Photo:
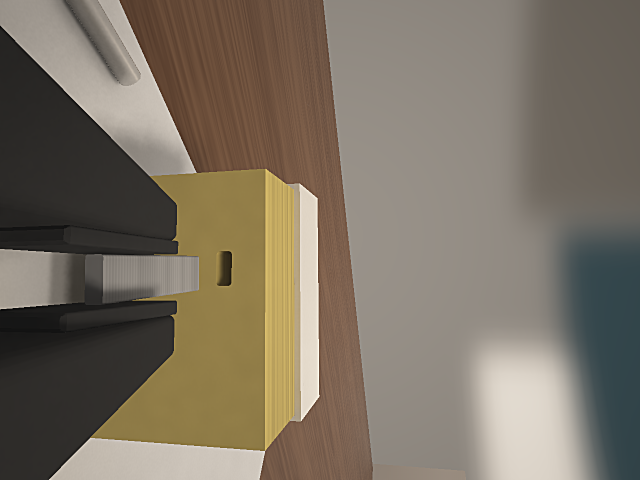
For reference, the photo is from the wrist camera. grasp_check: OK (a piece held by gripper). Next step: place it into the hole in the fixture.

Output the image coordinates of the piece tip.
(192,273)
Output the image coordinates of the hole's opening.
(224,268)
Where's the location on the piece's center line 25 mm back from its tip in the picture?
(115,278)
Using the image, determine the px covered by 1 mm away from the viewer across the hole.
3.9
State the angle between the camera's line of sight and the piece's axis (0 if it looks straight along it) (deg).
28 degrees
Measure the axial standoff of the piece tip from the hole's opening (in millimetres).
10.8 mm
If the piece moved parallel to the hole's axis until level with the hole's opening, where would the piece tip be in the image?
(214,273)
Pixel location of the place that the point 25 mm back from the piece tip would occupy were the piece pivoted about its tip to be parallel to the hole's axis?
(114,272)
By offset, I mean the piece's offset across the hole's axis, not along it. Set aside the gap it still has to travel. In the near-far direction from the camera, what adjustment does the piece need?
Move it nearer the camera.
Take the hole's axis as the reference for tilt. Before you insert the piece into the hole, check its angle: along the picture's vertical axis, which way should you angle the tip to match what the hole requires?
Down
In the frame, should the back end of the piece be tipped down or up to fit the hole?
up
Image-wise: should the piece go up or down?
Up
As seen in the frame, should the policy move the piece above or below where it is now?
Above
